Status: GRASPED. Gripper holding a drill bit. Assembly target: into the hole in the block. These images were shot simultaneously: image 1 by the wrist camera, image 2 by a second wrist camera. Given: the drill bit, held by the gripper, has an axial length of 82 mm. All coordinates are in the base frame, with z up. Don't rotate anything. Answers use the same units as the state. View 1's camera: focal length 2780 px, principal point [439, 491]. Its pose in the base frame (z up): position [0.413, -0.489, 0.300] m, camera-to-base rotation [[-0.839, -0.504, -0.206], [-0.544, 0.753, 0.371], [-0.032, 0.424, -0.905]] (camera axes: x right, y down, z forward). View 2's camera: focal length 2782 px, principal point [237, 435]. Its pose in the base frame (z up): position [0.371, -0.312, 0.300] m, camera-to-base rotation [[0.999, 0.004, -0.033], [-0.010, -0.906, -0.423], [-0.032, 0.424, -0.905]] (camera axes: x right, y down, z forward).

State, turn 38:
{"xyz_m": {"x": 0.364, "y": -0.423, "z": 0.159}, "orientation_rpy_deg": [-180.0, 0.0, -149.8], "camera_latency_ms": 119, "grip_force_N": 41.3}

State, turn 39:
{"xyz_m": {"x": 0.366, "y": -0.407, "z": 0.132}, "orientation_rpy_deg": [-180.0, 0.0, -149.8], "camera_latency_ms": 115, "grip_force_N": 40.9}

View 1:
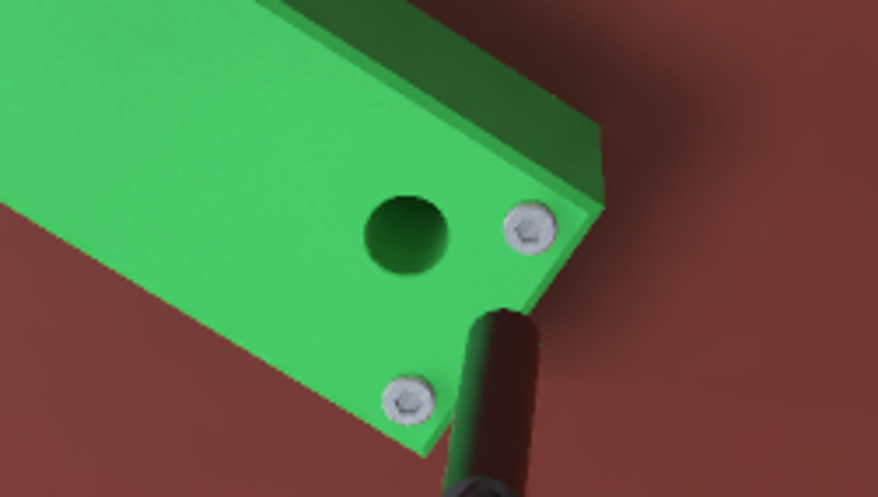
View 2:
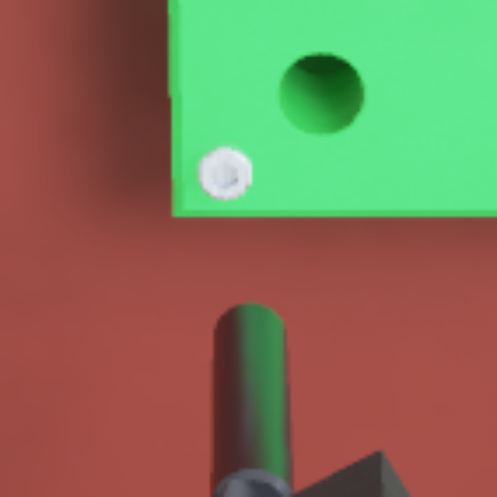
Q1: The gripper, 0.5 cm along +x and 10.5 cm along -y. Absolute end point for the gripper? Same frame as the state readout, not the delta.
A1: {"x": 0.371, "y": -0.512, "z": 0.132}

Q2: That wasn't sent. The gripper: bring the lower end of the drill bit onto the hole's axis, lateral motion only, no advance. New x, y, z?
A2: {"x": 0.372, "y": -0.397, "z": 0.132}
